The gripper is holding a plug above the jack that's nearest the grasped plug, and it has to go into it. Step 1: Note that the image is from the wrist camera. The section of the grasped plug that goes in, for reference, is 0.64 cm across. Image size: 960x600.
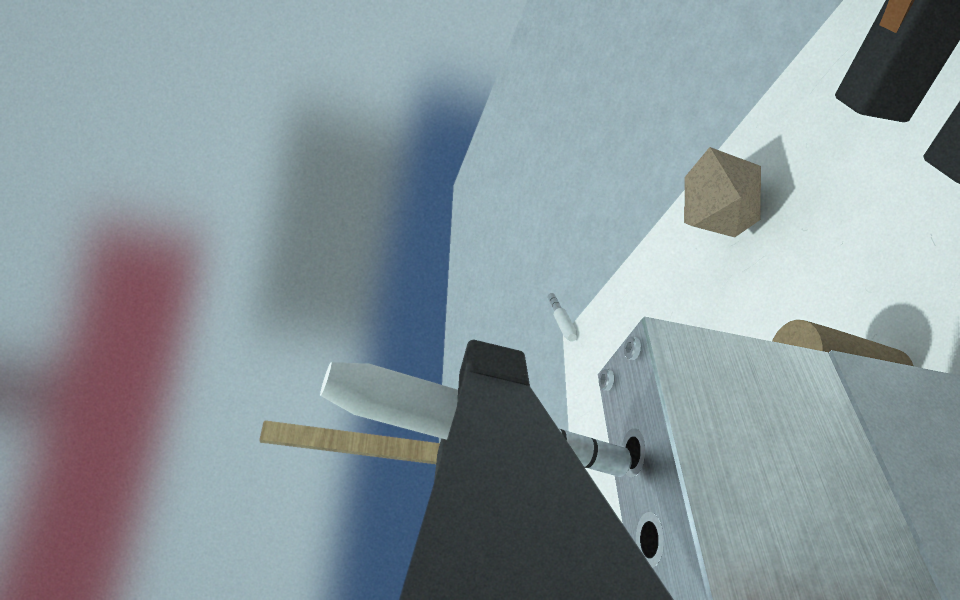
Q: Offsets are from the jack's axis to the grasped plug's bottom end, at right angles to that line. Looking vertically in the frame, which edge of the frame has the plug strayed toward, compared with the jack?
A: The bottom edge
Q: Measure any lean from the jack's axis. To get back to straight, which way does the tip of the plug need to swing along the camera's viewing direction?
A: Toward the camera
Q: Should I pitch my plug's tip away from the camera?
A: No.
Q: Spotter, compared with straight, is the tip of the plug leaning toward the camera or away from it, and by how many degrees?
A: Away from the camera, 4°
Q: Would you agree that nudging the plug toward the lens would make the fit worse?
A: Yes
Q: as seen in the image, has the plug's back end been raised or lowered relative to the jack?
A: it's been raised.
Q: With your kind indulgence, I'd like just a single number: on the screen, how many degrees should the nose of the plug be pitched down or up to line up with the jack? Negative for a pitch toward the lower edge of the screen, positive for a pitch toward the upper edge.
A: +7°
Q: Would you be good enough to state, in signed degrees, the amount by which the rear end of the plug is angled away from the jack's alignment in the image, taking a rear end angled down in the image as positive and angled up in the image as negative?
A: -7°
